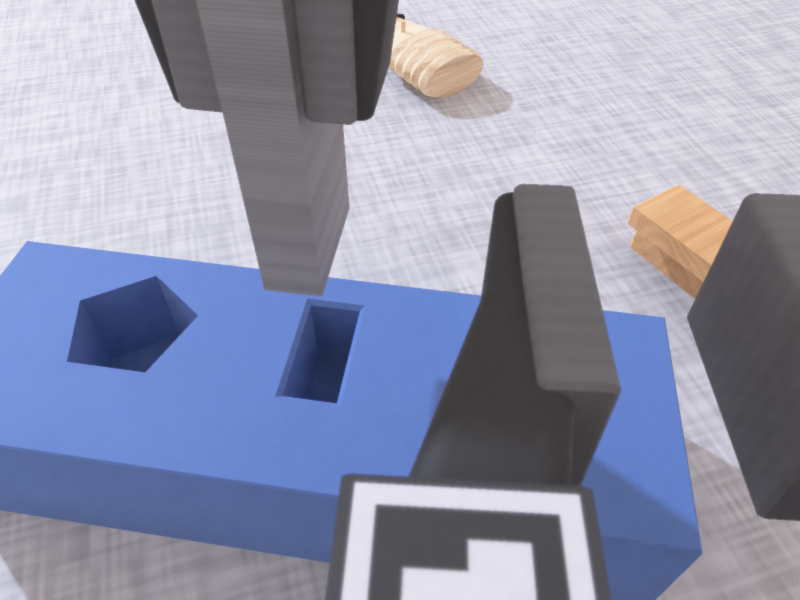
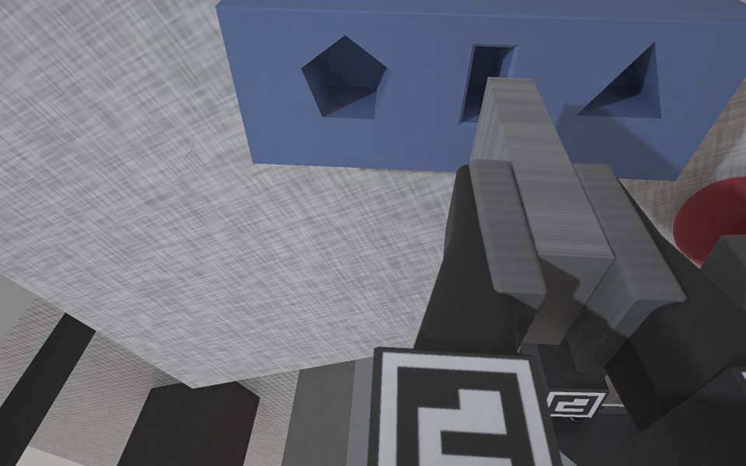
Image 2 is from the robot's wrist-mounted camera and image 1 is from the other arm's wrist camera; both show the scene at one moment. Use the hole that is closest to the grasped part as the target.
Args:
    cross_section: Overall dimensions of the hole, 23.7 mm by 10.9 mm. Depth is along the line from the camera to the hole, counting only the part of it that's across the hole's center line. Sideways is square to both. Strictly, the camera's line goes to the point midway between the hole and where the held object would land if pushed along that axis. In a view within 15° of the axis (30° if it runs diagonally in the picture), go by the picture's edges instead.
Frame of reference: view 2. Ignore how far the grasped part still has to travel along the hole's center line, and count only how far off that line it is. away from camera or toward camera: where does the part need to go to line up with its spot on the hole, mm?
away from camera, 3.8 mm

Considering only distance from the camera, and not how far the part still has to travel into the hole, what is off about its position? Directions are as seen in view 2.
It is too close to the camera
